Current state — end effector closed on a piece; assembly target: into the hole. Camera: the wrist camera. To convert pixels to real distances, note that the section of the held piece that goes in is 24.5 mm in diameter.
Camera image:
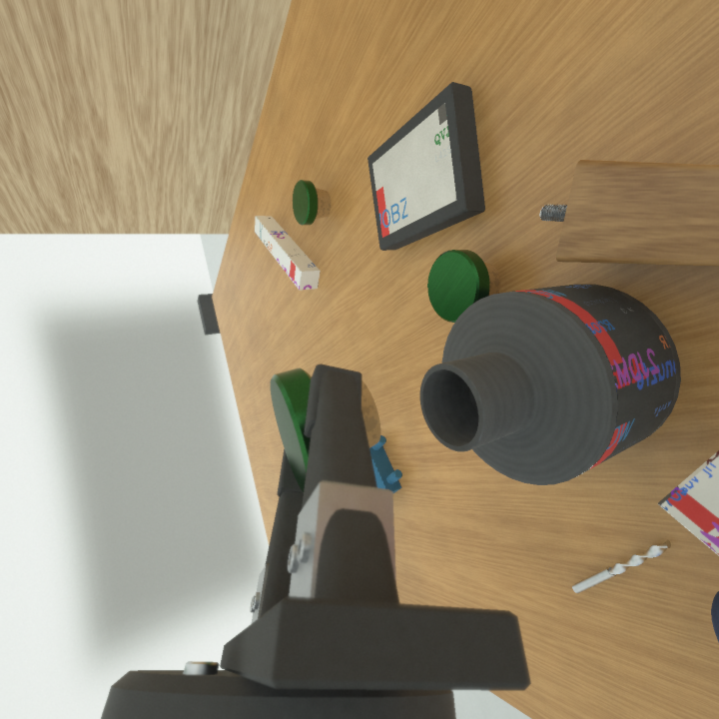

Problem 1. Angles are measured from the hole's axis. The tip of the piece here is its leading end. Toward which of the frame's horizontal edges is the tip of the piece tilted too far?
Toward the top edge
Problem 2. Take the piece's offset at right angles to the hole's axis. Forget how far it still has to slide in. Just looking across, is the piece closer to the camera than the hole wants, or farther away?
farther away
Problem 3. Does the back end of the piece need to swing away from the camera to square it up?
No
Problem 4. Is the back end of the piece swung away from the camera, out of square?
Yes
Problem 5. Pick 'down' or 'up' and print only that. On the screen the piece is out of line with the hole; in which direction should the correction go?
down
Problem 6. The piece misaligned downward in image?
No
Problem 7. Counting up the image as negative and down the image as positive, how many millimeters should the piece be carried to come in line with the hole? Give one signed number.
+6 mm
